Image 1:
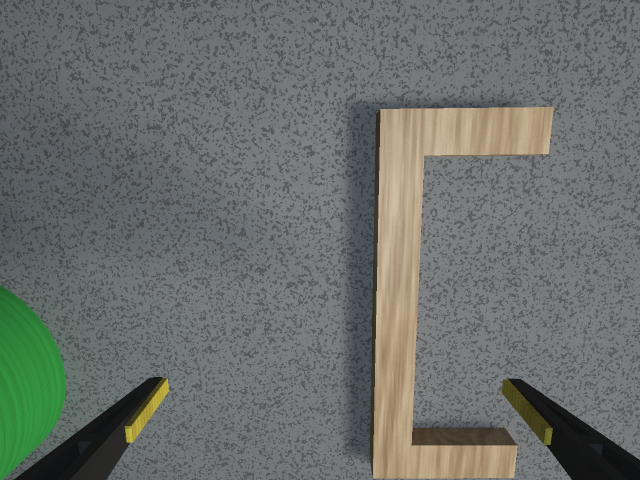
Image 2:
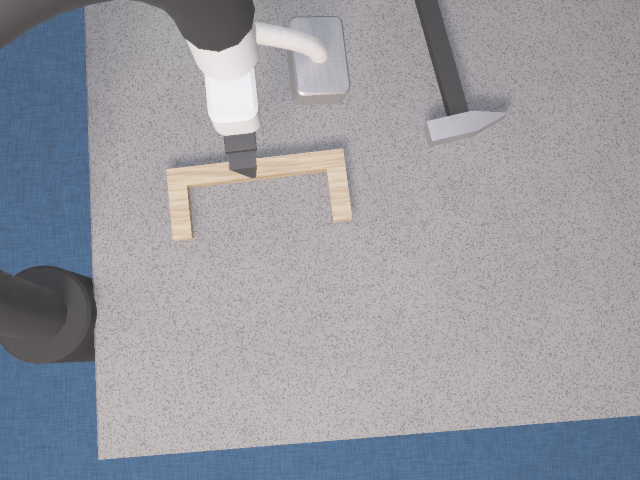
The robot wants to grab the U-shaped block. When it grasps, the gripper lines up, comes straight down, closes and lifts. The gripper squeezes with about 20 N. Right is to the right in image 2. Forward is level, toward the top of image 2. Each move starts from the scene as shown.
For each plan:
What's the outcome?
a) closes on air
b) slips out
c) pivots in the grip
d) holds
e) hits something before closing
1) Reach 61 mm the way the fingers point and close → d
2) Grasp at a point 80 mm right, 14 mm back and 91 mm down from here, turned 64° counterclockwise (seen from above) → e
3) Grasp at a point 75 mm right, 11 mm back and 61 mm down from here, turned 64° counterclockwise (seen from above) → b
